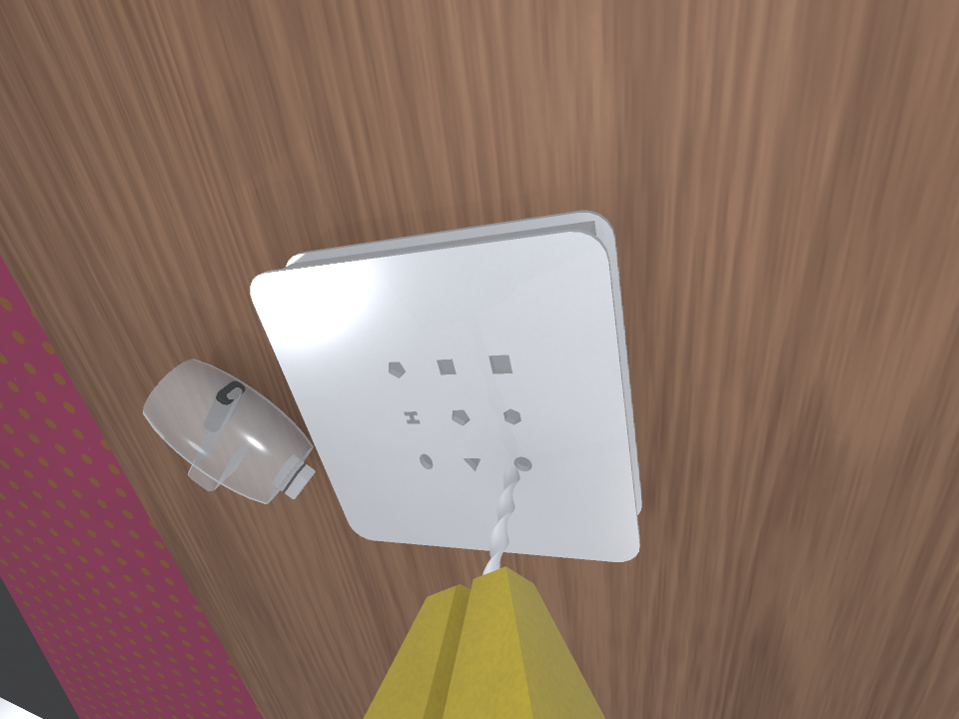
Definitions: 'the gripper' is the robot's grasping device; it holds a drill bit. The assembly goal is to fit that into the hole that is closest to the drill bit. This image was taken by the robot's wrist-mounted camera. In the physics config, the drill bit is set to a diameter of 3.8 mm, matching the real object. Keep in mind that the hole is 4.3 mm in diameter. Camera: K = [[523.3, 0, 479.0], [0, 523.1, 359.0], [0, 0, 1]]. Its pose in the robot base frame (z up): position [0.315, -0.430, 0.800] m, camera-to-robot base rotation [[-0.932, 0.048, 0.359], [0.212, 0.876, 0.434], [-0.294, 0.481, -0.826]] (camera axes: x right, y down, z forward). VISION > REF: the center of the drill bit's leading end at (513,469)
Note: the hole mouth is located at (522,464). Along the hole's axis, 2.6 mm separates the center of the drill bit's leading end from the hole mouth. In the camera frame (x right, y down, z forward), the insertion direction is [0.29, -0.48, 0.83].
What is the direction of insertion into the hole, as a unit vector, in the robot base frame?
[0.00, 0.00, -1.00]
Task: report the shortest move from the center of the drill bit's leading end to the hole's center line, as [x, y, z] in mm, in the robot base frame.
[-1.6, 0.5, 0.0]
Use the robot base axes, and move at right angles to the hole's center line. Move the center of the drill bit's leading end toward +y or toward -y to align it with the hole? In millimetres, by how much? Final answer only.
0.5 mm +y
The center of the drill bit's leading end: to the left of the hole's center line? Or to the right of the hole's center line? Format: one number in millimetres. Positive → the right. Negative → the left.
-1.7
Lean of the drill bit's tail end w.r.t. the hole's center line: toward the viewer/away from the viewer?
toward
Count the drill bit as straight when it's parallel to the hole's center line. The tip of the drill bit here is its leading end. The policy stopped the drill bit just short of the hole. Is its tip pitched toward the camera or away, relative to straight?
Its tip is pitched away from the camera.
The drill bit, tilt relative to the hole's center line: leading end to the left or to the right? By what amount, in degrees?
6° left
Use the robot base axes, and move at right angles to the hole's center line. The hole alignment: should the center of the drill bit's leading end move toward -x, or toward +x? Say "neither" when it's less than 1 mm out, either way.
-x
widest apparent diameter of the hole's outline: 19 px
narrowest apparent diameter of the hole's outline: 14 px
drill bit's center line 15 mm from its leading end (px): (504,517)
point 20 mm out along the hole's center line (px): (500,527)
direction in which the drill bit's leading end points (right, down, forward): [0.18, -0.47, 0.86]
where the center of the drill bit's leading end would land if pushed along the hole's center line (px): (516,462)
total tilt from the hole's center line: 7°
